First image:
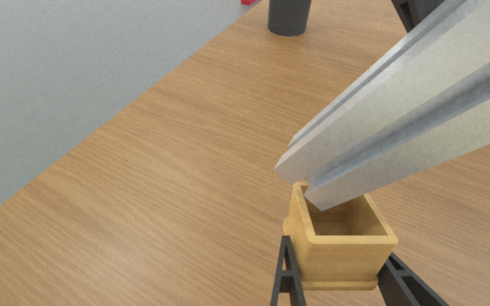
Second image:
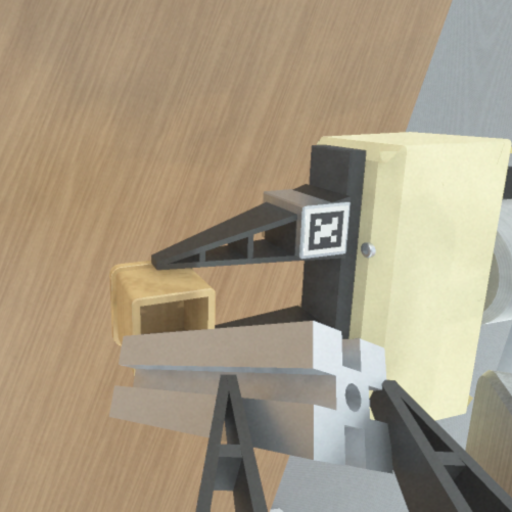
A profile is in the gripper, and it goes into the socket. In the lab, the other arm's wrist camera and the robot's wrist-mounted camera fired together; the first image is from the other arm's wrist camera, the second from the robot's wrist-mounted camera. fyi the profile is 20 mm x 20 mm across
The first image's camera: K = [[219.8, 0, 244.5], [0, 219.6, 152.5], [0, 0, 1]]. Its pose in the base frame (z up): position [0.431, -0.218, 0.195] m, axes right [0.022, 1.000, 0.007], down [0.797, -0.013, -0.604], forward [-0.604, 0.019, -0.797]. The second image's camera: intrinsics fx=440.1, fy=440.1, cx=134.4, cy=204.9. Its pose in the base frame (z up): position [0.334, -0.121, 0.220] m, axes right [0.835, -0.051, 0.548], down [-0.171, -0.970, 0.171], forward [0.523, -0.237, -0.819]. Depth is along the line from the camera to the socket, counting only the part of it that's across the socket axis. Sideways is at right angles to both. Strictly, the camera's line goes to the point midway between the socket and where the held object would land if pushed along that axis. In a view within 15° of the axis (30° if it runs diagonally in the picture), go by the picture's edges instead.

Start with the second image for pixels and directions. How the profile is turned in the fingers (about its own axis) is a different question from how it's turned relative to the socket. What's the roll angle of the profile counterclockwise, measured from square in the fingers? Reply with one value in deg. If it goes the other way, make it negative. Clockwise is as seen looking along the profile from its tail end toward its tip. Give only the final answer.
-9
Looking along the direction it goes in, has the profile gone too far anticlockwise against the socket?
No
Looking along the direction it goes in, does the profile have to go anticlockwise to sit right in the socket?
Yes
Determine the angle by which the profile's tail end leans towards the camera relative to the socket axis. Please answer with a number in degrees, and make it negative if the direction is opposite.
17
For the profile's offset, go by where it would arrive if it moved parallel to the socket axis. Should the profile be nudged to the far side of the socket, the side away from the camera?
No
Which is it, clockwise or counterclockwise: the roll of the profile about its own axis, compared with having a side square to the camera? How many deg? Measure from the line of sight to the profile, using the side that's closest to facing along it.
7° clockwise
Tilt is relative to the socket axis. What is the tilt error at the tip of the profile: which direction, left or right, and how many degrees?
Left, 31°
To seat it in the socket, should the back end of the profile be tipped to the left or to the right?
left
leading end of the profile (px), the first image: [306, 170]
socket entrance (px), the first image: [339, 207]
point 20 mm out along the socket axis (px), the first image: [357, 156]
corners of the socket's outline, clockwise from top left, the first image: [300, 185], [357, 185], [388, 235], [315, 235]
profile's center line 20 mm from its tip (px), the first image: [355, 138]
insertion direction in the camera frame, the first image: [0.00, 0.83, 0.56]
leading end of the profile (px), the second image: [147, 382]
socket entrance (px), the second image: [175, 334]
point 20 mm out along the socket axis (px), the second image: [202, 374]
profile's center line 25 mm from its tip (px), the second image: [209, 386]
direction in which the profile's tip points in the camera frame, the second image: [-0.54, 0.28, 0.80]
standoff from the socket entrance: 6.9 mm
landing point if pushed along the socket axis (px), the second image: [140, 367]
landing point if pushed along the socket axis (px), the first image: [303, 185]
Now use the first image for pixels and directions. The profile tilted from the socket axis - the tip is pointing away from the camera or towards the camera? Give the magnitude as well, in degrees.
9° away
